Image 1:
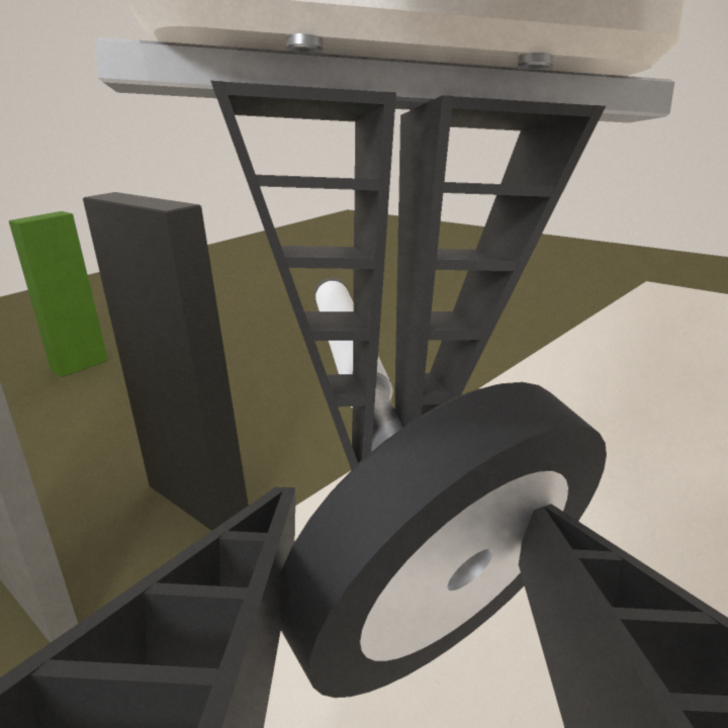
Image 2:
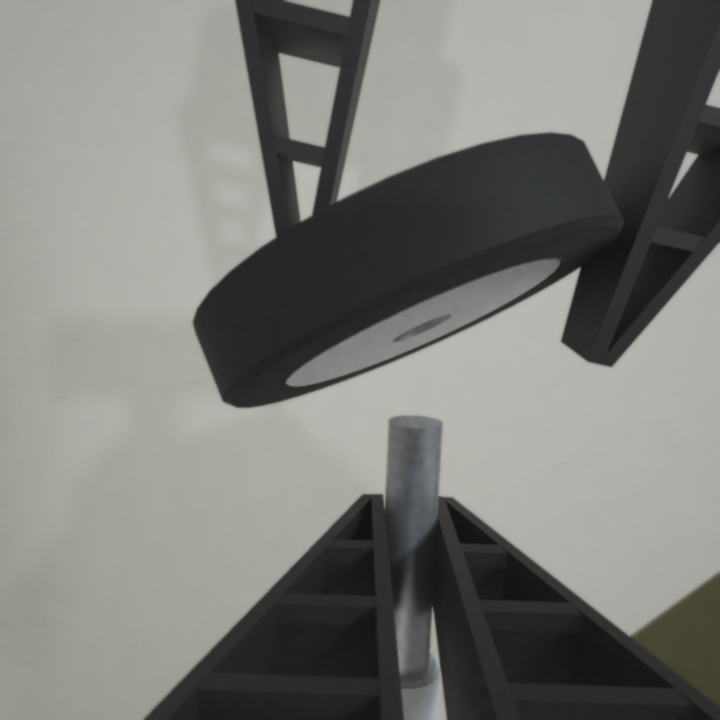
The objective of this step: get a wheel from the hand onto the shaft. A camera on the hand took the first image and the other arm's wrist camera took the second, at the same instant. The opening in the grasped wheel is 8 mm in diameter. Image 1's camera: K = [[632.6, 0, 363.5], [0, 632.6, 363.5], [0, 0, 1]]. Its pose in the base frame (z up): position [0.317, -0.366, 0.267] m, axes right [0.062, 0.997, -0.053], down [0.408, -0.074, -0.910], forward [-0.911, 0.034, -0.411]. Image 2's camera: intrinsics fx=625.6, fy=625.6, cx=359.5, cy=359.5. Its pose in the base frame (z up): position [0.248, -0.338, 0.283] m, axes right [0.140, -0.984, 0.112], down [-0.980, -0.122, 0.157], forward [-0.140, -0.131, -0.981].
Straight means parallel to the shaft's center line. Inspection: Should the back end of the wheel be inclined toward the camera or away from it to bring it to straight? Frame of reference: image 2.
The back end should be inclined 13° toward the camera.

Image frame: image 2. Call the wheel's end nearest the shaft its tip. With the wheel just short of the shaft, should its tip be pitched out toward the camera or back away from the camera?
Back away from the camera

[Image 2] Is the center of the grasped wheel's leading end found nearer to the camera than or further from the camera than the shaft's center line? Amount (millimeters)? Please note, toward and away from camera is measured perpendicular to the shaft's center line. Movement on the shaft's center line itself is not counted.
nearer, 3 mm

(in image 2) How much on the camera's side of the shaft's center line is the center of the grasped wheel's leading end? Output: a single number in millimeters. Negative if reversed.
3

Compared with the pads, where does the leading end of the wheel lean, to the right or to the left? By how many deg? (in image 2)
right, 35°

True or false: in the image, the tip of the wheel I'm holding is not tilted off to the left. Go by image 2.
True

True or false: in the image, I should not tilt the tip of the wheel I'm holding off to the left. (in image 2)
False
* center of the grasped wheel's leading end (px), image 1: [427, 518]
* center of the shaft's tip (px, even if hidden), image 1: [405, 486]
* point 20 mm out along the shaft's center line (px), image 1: [438, 571]
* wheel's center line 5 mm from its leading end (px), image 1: [448, 544]
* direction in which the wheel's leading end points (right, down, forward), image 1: [-0.55, -0.58, 0.61]
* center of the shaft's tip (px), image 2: [415, 421]
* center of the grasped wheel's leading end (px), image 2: [422, 328]
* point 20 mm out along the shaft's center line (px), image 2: [423, 266]
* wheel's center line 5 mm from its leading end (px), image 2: [405, 291]
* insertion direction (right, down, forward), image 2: [-0.04, 0.99, 0.14]
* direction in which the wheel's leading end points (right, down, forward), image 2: [0.39, 0.91, -0.12]
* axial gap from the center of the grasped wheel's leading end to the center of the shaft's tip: 12 mm
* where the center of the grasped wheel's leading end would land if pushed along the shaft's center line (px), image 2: [417, 427]
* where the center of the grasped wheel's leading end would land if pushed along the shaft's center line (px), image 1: [407, 470]

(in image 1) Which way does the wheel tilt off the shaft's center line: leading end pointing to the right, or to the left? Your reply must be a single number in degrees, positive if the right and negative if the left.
-17

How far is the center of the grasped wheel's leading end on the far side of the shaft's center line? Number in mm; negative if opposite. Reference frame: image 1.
-3

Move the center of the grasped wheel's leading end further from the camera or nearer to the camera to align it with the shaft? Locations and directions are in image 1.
further
